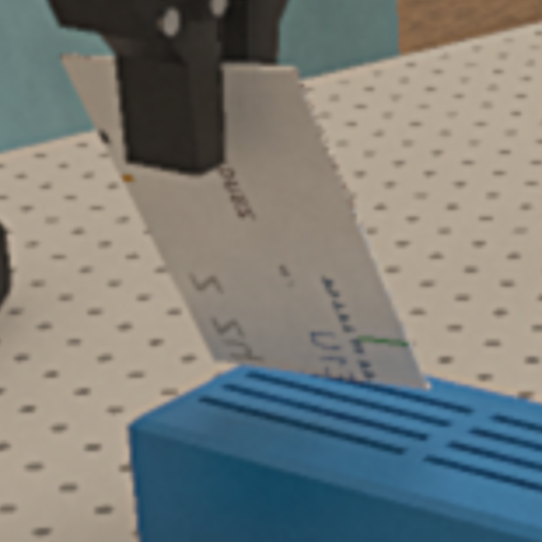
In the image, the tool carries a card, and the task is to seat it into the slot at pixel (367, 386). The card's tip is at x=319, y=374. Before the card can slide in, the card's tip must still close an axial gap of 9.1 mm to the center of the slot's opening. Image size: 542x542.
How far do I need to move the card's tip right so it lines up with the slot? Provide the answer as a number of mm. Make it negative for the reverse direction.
10.4
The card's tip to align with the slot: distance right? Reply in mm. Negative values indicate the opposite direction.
10.4
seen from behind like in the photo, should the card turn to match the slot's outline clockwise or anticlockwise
clockwise
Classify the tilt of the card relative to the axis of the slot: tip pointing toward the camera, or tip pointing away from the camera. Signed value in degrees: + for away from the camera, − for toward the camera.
21
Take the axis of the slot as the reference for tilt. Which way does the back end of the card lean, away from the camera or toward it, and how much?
Toward the camera, 21 degrees.
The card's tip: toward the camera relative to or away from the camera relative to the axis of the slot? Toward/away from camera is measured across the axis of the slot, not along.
toward
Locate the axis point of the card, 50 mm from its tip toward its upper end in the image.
x=239, y=202
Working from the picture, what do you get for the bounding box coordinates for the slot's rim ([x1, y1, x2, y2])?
[265, 359, 476, 414]
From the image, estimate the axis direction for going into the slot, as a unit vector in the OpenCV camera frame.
[0.04, 0.92, 0.39]
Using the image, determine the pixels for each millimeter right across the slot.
4.5
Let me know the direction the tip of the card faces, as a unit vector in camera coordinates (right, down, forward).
[0.29, 0.68, 0.68]
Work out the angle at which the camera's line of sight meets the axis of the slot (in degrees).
67 degrees
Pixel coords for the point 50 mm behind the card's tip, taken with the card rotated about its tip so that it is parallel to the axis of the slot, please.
x=304, y=148
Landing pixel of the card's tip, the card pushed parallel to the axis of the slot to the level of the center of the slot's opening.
x=321, y=413
